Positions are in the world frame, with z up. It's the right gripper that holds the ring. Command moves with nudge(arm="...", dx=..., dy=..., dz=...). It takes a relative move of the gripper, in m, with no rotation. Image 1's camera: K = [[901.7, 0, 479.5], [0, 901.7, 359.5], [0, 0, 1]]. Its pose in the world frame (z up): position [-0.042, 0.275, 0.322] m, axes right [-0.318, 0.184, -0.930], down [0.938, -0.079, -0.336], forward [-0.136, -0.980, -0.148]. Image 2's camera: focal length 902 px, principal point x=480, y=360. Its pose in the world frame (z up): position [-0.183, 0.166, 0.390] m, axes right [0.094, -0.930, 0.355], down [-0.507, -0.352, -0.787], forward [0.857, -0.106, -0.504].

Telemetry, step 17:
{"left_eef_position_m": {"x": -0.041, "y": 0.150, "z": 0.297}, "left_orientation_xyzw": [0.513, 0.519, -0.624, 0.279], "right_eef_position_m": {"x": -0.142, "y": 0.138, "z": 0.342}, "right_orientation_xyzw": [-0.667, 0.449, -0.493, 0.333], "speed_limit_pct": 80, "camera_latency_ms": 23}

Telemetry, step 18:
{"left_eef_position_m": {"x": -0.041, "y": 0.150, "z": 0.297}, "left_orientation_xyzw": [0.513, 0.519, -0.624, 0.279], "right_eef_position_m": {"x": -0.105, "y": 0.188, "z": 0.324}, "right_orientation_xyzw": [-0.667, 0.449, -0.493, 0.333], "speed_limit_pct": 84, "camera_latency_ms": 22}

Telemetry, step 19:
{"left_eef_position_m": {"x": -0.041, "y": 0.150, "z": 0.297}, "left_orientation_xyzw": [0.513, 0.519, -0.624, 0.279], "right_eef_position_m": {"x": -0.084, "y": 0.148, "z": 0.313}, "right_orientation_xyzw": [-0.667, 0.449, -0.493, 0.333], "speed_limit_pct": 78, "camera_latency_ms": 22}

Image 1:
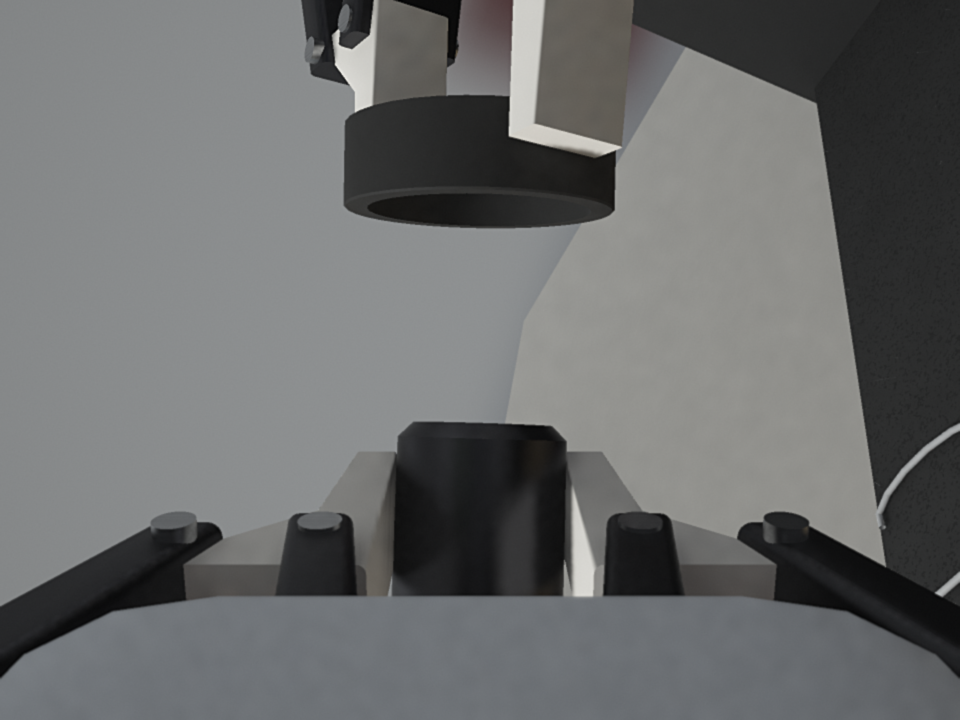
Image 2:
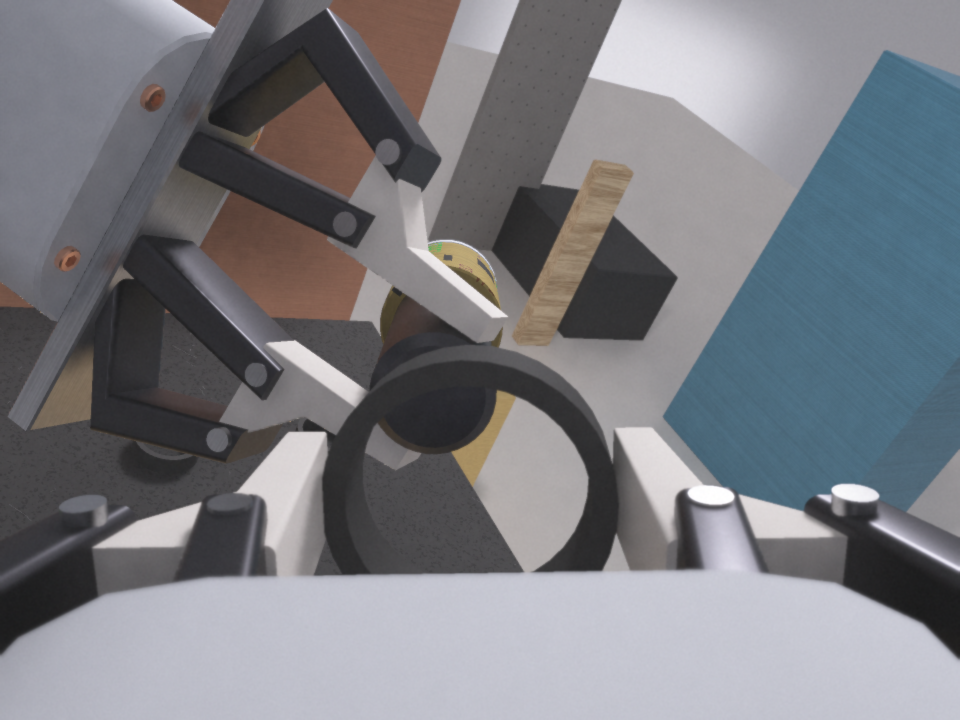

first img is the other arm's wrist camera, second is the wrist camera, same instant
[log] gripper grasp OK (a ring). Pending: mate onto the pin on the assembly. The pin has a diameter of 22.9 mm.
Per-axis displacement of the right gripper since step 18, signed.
{"x": 0.021, "y": -0.040, "z": -0.011}
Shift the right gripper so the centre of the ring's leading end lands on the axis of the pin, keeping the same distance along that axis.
nudge(arm="right", dx=0.000, dy=0.008, dz=0.000)
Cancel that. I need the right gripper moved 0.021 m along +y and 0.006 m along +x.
nudge(arm="right", dx=0.006, dy=0.021, dz=0.000)
